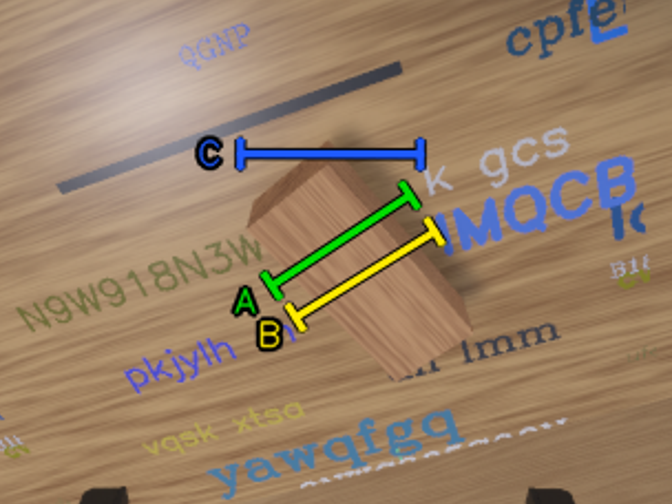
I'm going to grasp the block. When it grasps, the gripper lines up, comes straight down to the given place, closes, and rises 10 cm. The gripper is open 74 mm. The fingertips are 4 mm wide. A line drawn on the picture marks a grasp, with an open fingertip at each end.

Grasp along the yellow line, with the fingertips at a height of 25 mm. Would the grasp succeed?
Yes
